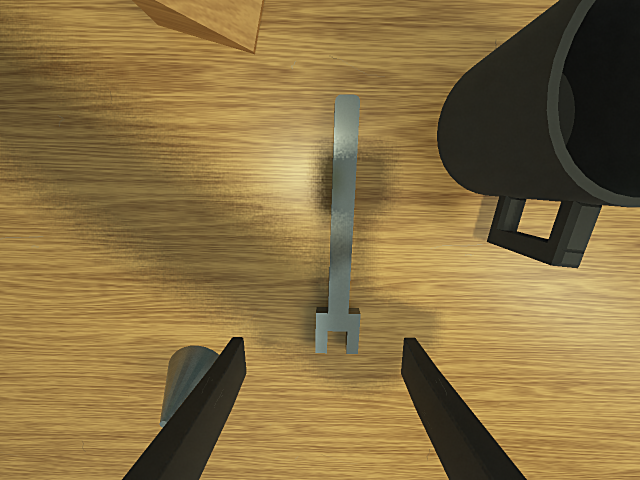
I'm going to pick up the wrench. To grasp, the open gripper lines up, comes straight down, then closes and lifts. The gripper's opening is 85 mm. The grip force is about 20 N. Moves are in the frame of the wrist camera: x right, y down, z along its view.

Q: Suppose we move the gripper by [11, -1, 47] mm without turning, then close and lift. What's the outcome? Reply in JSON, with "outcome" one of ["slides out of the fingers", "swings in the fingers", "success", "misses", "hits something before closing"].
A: {"outcome": "success"}

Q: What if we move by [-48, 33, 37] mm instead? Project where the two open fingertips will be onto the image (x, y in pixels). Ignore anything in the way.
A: [193, 377] and [314, 378]

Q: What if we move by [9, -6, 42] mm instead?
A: [275, 319] and [393, 319]
